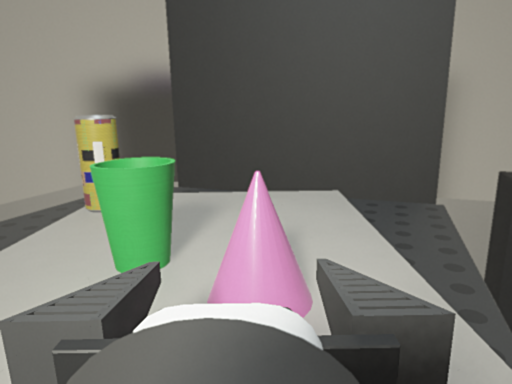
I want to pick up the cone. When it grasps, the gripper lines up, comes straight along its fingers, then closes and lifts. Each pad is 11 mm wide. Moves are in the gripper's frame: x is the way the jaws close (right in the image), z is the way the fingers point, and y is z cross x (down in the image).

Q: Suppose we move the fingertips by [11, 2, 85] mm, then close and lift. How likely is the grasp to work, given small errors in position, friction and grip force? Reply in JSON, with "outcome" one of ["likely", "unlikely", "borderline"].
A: {"outcome": "likely"}

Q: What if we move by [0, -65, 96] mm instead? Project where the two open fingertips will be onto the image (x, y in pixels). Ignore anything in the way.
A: [189, 127] and [295, 125]

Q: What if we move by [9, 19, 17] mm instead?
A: [187, 289] and [326, 287]

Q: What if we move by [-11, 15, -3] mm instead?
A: [138, 303] and [293, 300]
